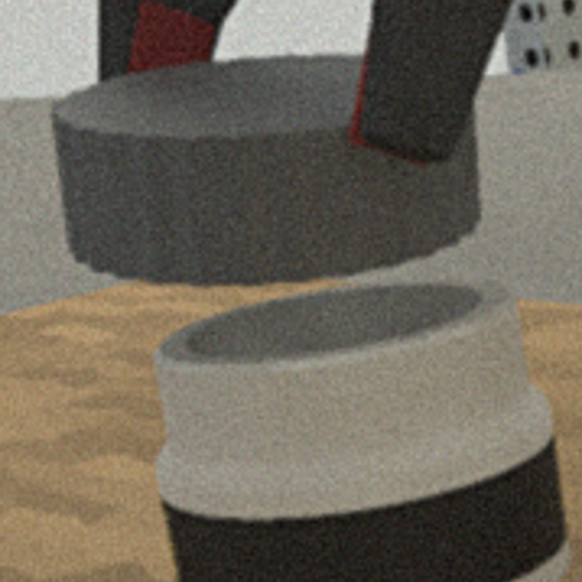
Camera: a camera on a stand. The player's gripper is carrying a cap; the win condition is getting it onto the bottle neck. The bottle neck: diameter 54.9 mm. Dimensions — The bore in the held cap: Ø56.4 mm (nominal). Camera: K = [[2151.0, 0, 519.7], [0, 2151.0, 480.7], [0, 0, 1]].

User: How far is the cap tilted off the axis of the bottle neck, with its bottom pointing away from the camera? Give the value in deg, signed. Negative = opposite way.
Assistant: 5.8
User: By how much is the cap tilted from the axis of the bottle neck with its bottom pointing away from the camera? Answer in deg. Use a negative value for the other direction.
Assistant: 5.8
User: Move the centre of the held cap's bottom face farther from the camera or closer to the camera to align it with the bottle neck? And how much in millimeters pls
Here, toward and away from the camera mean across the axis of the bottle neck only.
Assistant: Can't tell exactly from this view: probably between 10 mm closer and 2 mm farther. A closer look or another angle would help.
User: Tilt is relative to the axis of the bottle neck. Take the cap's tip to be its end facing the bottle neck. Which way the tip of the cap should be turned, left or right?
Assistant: It should be turned to the right.
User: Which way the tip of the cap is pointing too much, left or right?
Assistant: It points too much to the left.
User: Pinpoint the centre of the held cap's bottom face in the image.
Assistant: (276, 229)
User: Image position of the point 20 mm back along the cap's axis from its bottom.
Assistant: (264, 96)
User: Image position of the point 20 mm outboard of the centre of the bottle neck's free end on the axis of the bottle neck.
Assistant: (313, 186)
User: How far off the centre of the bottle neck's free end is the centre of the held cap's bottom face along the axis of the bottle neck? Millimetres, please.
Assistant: 14 mm
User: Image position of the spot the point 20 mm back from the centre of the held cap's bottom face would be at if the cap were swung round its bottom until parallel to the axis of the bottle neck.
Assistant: (253, 95)
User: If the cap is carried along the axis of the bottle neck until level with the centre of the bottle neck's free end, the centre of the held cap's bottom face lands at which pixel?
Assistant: (291, 320)
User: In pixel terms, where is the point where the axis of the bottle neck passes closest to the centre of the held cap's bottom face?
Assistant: (319, 226)
